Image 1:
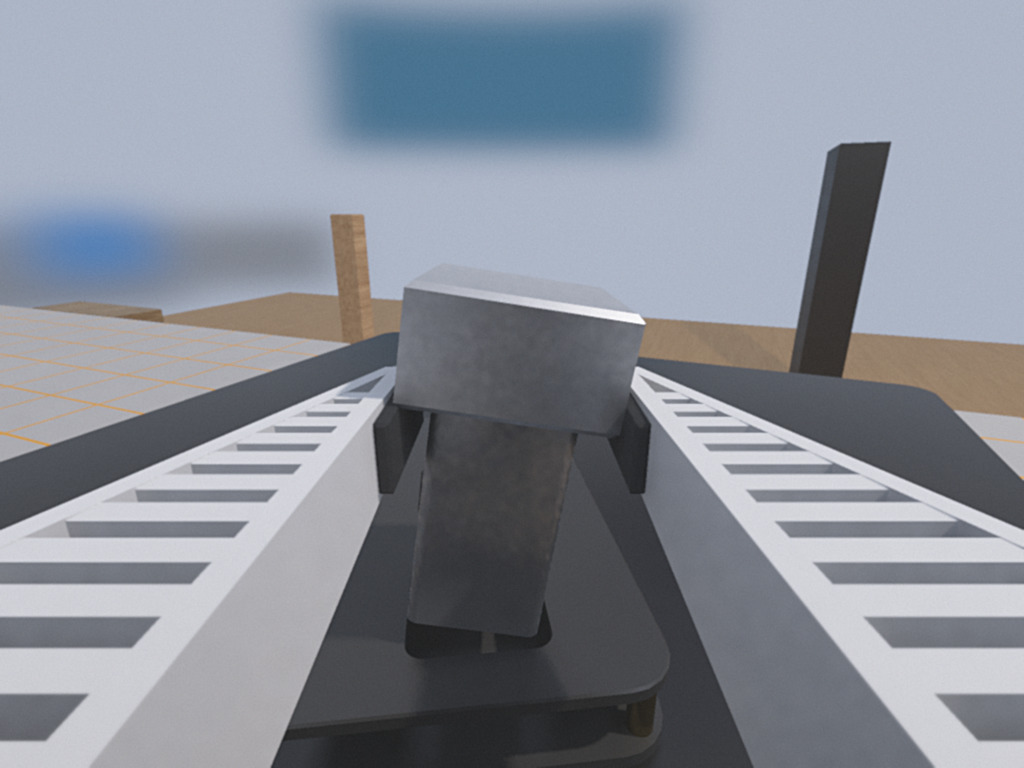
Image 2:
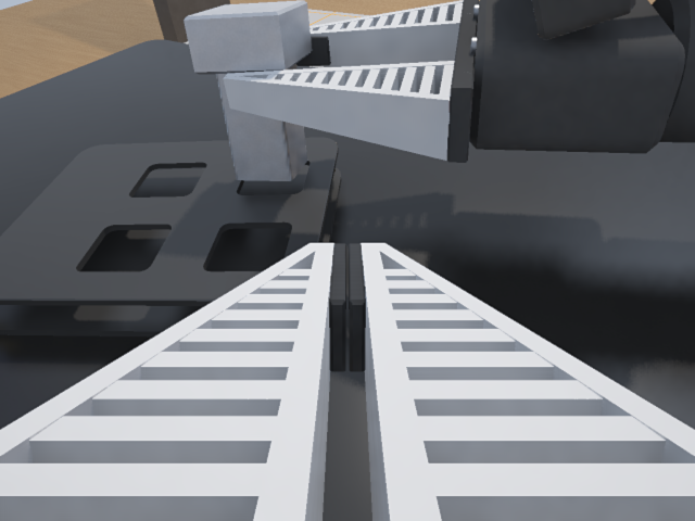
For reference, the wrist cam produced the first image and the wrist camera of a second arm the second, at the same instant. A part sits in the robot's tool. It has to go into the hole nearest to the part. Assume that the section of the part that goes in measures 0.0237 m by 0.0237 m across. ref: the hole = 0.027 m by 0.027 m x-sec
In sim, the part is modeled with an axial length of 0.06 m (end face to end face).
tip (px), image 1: (476, 585)
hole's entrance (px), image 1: (476, 599)
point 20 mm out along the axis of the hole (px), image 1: (474, 513)
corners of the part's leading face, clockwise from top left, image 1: (426, 542), (532, 556), (537, 638), (405, 621)
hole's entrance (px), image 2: (274, 176)
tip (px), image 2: (272, 169)
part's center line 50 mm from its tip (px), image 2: (253, 38)
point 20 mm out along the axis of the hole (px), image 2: (265, 132)
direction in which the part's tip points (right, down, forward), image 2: [0.07, 0.85, 0.52]
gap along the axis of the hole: 0.0034 m
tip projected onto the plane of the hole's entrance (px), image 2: (274, 176)
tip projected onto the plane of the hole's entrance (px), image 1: (476, 599)
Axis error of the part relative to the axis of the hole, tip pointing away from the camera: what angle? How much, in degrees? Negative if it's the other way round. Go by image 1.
-0.5
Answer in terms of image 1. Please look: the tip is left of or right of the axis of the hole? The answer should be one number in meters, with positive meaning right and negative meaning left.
0.0000
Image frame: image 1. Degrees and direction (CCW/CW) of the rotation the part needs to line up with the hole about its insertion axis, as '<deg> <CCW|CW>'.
6.7 CCW
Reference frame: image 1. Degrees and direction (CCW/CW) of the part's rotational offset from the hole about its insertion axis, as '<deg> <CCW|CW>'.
6.7 CW
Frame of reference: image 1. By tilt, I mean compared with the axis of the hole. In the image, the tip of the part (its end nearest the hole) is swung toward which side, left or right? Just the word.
left
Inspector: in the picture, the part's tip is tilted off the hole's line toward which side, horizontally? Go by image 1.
Left
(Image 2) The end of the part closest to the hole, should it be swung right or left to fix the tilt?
It should be swung right.
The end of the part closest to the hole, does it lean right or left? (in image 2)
It leans left.
